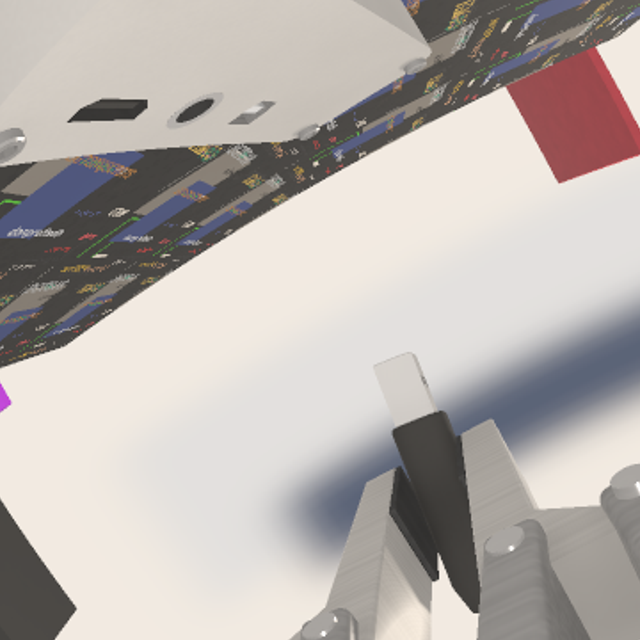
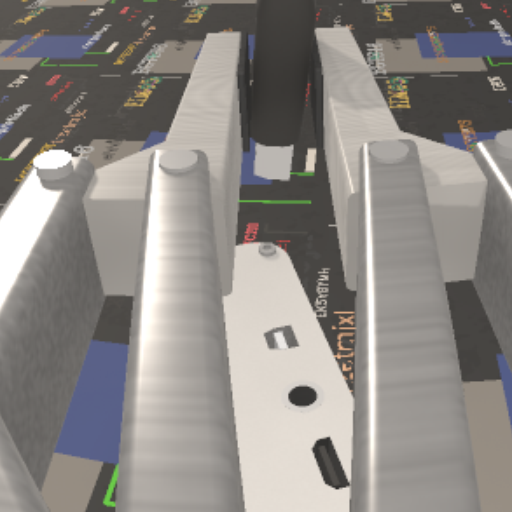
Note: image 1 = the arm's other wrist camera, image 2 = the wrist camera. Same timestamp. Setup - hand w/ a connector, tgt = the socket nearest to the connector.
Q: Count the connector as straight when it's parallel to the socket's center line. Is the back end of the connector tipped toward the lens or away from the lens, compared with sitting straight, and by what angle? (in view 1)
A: Toward the lens, 17°

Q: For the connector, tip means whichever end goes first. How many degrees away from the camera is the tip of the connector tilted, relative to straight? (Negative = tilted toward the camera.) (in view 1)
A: 17°

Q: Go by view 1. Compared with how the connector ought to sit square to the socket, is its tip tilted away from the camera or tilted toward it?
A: Away from the camera

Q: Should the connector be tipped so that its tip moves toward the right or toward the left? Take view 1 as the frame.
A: Its tip should move toward the left.

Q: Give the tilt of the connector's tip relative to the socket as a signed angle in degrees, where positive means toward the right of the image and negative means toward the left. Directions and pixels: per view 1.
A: +8°

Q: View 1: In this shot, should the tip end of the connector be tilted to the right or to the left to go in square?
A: It should be tilted to the left.
